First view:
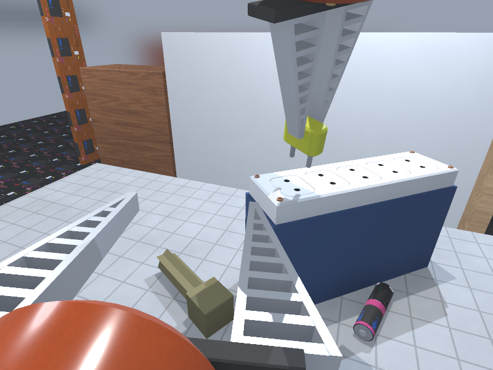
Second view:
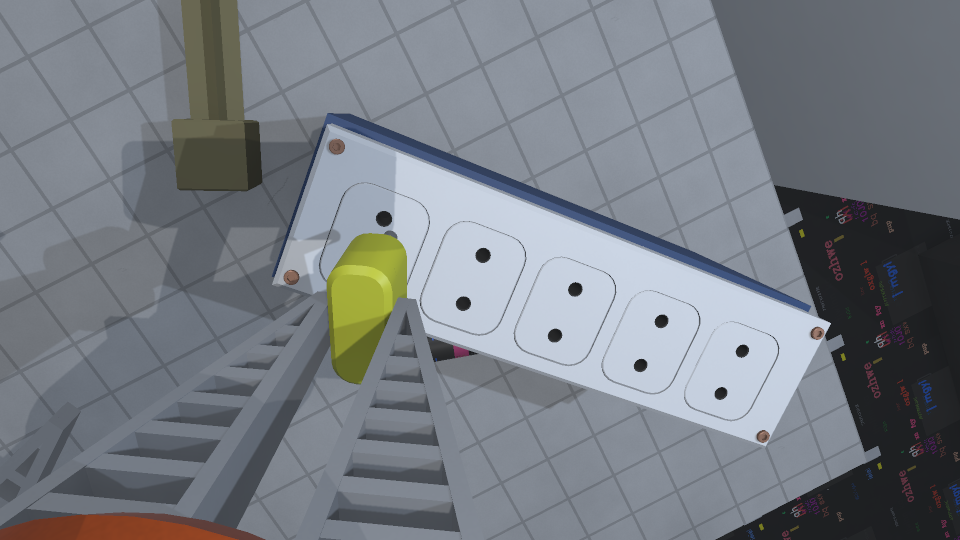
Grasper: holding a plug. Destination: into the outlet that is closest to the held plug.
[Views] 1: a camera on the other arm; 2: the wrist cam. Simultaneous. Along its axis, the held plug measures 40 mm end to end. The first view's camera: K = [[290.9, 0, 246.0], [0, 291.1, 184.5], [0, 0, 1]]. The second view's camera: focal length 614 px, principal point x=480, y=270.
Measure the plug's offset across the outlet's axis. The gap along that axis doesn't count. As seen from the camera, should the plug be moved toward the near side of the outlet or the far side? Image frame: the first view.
near

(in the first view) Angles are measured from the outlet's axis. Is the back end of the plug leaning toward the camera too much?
Yes

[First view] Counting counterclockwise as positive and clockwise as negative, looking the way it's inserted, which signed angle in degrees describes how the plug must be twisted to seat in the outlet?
-19°

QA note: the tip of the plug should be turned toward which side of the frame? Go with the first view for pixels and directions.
Right

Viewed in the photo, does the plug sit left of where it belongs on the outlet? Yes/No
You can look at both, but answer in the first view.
No

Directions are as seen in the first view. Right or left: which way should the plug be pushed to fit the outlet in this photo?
It should be pushed to the left.

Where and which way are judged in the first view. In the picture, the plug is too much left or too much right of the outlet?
Too much right
